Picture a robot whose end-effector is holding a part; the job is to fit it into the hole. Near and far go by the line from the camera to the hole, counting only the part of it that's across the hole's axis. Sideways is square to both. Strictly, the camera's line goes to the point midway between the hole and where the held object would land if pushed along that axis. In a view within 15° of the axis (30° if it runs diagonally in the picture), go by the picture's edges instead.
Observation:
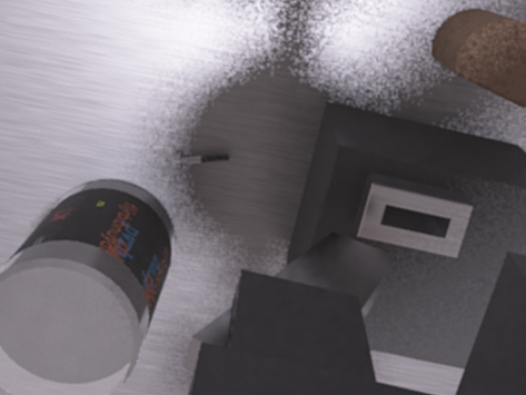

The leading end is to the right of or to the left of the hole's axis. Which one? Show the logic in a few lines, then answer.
Leading end at (361, 252), hole at (415, 221)
Gap along the axis ≈ 15.6 mm
Pushed straight in, it lands at (355, 228)
Its miss has a component of 58.5 px to the left
Scale that way ≈ 3.12 px/mm
Offset = 58.5 / 3.12 = 18.8 mm
Final answer: Left
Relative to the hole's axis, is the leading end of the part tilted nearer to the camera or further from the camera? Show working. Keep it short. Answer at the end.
Leading end at (361, 252)
30 mm back along its center line: (338, 277)
If it were straight, that would be at (376, 312)
The difference has a component of 38.7 px nearer to the camera
At about 3.63 px/mm, that's 38.7 / 3.63 = 10.7 mm
Its tail end leans asin(10.7 / 30) = 21° that way, so its leading end points further from the camera
Final answer: Further
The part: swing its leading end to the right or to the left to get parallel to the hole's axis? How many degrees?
Left, 12 degrees
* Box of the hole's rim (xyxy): [380, 204, 451, 238]
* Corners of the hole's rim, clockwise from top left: (385, 204), (451, 218), (445, 238), (380, 224)
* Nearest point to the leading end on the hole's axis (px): (426, 245)
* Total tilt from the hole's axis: 24 degrees
